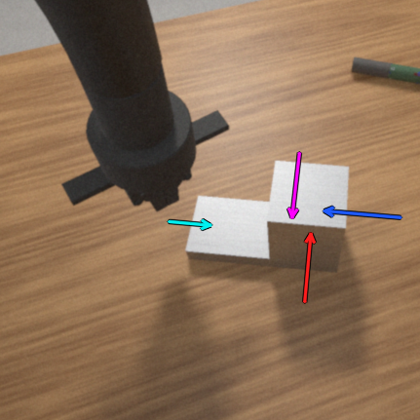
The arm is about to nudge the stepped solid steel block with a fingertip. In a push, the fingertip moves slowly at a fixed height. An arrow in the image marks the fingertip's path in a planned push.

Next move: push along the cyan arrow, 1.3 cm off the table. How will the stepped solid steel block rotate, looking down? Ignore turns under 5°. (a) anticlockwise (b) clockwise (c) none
c
